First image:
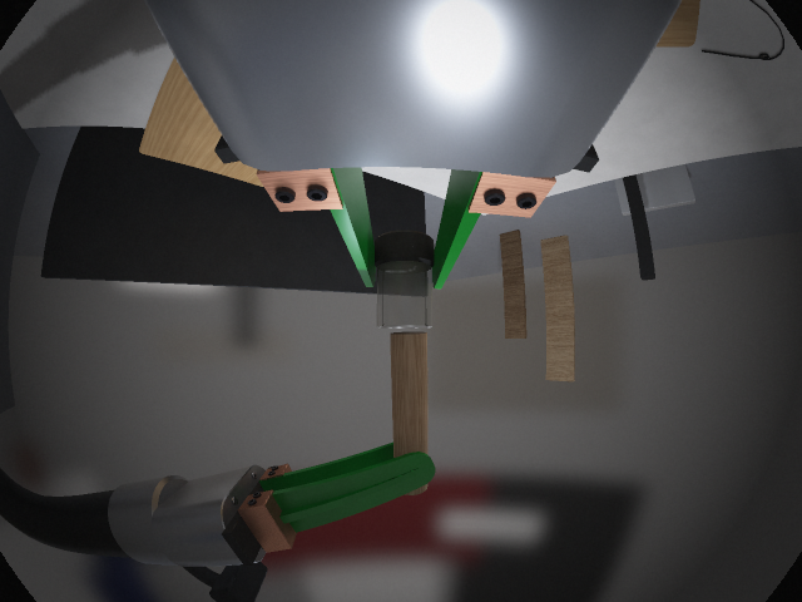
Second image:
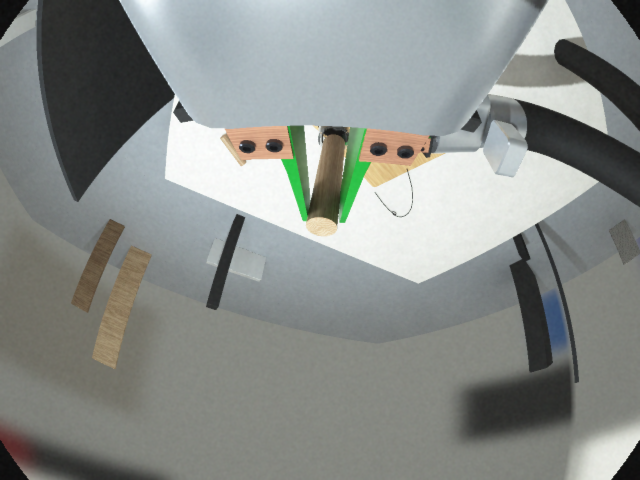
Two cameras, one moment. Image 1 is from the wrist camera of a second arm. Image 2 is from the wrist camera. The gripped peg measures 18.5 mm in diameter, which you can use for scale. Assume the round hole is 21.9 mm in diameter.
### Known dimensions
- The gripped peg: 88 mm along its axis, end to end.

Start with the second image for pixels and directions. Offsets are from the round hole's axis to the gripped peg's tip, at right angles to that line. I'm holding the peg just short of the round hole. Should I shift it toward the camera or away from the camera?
I should shift it toward the camera.
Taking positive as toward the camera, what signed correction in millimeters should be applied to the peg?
+2.0 mm
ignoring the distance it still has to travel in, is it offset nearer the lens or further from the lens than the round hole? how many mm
further from the lens, 2.0 mm
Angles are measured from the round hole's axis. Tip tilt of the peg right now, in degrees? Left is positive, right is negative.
-5°
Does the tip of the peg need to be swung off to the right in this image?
No.
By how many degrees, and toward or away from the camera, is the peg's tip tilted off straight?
2 degrees, toward the camera.
